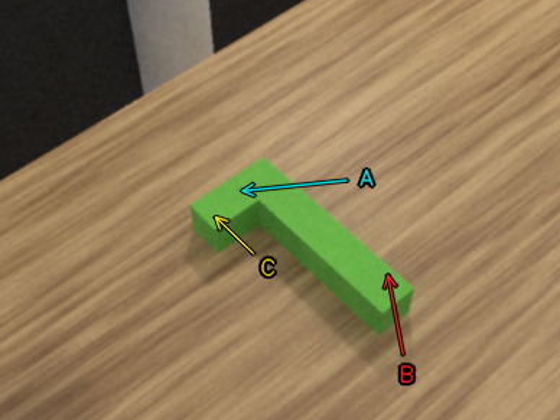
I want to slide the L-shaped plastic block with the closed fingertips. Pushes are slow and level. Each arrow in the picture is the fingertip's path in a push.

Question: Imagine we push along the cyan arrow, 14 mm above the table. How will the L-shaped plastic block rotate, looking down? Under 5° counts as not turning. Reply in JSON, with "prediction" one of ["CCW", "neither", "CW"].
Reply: {"prediction": "CCW"}
